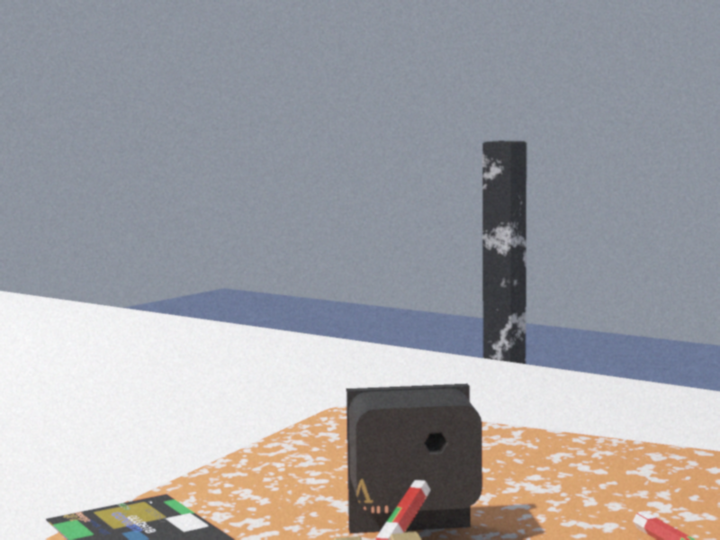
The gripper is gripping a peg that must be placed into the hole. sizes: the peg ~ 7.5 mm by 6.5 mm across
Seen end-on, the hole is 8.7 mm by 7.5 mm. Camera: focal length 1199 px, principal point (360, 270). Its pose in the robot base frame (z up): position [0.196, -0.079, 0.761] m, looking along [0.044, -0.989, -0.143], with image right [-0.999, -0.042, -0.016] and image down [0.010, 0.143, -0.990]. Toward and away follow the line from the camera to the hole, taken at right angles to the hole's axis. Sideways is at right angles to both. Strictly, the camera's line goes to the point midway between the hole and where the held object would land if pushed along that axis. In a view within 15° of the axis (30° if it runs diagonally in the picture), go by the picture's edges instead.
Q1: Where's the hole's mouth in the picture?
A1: (435, 443)
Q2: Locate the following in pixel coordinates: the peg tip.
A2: (420, 489)
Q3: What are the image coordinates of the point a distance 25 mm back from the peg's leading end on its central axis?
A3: (405, 512)
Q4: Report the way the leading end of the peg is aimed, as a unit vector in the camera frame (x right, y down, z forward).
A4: [0.25, -0.14, 0.96]
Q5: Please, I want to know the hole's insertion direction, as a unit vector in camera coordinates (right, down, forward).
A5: [-0.11, -0.14, 0.98]
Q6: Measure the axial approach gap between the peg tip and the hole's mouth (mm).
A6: 13.4
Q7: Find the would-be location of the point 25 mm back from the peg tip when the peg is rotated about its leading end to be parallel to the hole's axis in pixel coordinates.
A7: (431, 512)
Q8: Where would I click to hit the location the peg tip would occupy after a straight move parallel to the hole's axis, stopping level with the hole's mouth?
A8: (414, 477)
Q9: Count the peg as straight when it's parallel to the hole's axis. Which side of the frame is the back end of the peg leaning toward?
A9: Left
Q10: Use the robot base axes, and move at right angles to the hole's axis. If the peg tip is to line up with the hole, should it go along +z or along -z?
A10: +z
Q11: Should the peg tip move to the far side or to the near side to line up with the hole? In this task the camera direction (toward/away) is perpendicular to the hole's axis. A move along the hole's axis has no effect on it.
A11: near side
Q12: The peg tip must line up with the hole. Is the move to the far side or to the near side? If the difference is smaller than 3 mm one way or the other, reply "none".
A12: near side
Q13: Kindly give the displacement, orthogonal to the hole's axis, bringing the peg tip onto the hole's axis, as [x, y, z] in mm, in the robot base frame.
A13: [-7.9, -1.2, 12.9]
